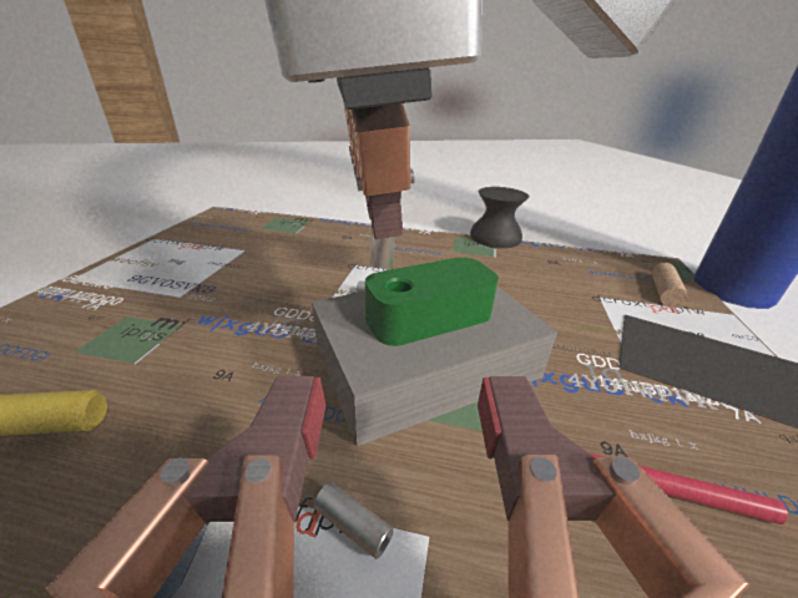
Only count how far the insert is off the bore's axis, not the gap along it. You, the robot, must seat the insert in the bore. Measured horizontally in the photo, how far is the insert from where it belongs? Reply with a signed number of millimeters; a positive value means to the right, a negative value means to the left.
-8.3 mm
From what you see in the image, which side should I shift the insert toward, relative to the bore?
The right
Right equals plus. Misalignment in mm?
-8.3 mm
